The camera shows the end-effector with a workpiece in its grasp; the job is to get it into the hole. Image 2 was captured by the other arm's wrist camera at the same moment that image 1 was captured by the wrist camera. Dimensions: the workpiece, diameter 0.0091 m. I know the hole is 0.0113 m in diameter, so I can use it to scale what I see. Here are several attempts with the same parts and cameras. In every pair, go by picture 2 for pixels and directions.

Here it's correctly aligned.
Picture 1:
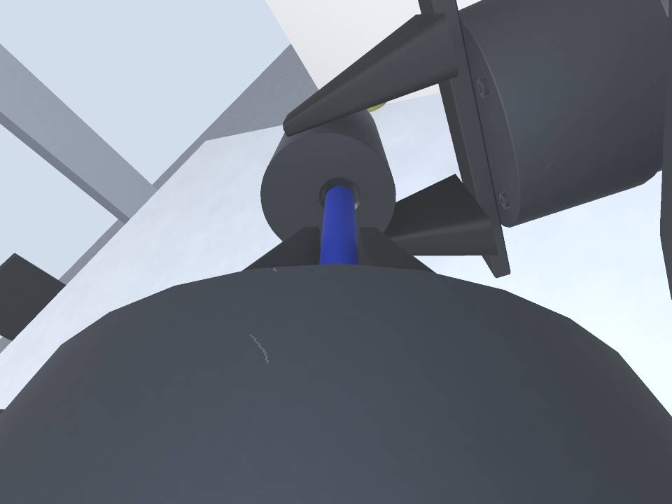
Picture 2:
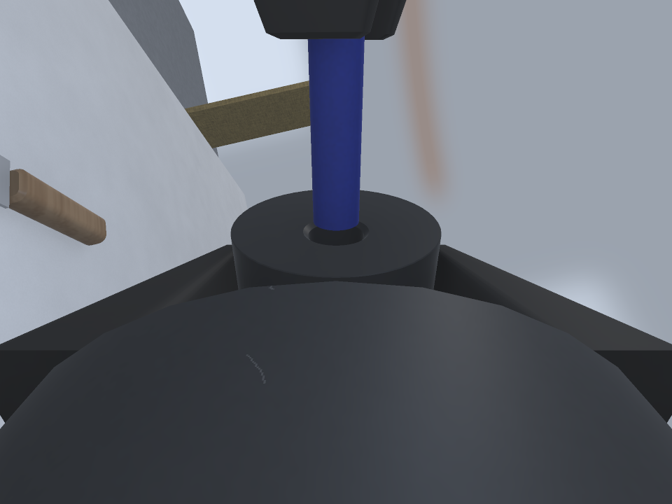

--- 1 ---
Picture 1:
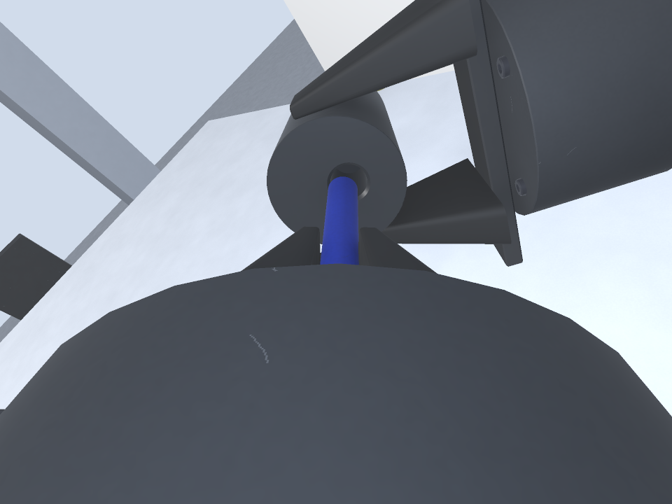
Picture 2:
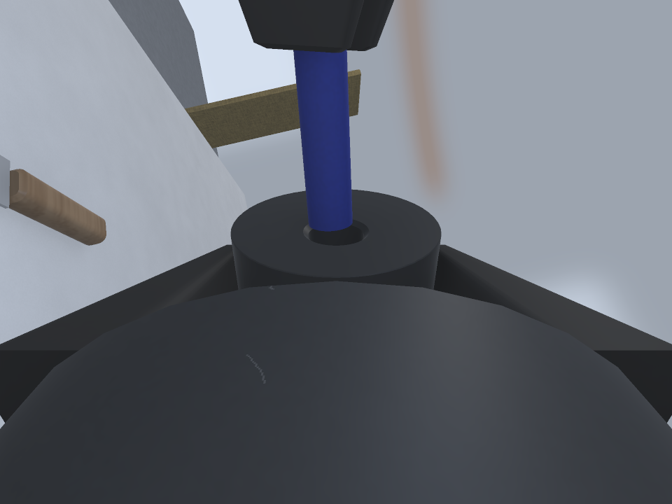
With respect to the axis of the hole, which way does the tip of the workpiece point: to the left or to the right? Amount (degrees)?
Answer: right, 3°
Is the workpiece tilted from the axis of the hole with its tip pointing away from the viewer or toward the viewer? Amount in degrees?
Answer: toward, 2°

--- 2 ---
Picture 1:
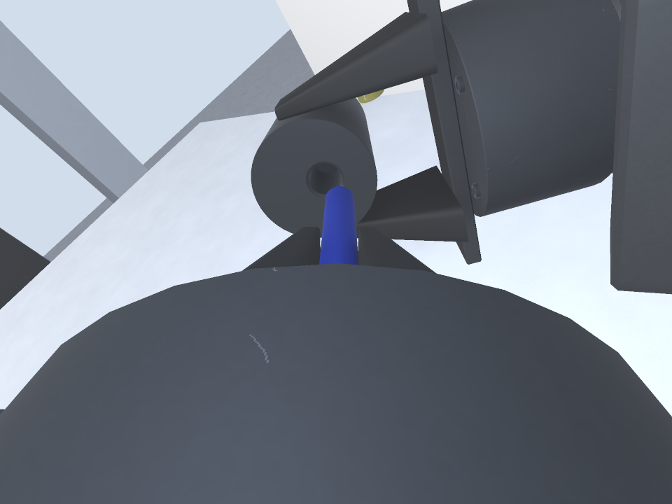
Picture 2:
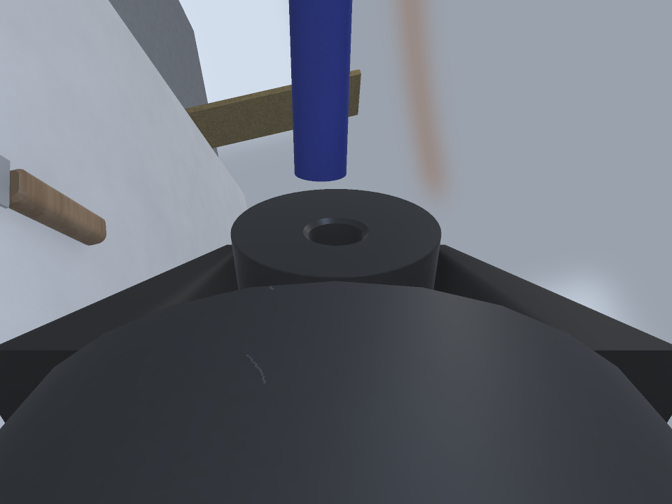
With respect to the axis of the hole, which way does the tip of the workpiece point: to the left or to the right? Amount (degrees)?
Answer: left, 1°
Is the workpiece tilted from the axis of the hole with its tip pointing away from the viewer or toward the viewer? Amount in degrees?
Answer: away, 1°
